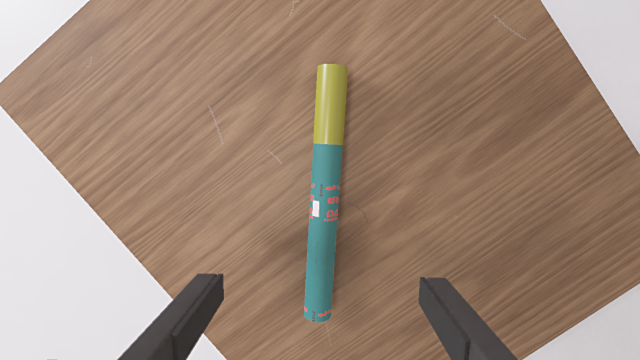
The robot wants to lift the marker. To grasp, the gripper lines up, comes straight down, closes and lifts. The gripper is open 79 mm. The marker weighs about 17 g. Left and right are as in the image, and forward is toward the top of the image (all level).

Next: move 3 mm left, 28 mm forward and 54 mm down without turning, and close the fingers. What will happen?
It's held firmly, and lifts cleanly.

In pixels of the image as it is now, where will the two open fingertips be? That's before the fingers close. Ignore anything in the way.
[246, 194] and [385, 196]

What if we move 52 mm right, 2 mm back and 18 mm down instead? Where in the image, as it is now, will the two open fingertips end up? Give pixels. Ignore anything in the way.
[349, 271] and [520, 275]

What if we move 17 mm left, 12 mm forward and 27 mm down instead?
[206, 235] and [367, 238]

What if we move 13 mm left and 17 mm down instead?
[207, 268] and [378, 271]

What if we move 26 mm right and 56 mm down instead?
[298, 240] and [432, 242]
